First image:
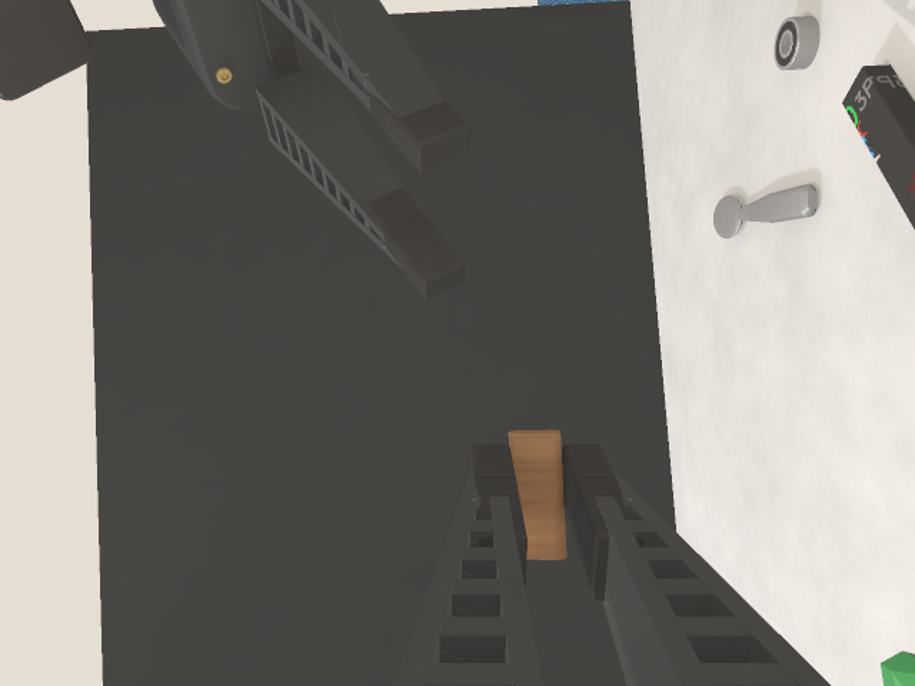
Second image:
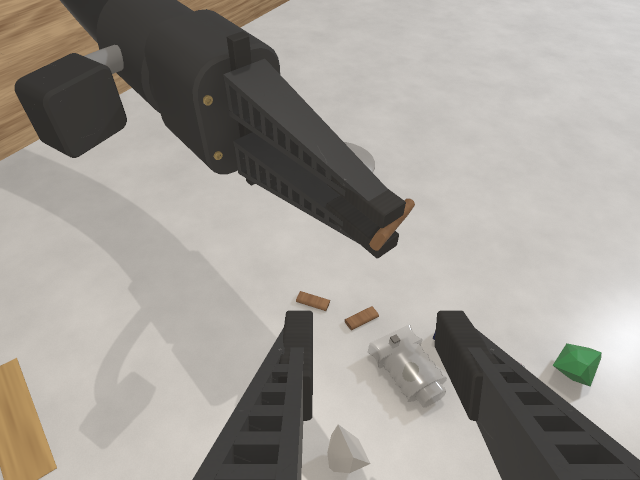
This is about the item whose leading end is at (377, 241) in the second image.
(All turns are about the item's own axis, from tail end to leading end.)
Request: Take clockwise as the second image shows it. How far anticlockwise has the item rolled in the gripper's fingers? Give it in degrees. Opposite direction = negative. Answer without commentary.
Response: -16
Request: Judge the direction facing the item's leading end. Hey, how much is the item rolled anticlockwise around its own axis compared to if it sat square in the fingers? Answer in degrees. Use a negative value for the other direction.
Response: -16
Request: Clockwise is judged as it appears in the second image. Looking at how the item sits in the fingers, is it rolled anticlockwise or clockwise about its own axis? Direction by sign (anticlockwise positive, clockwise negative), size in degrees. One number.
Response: -16
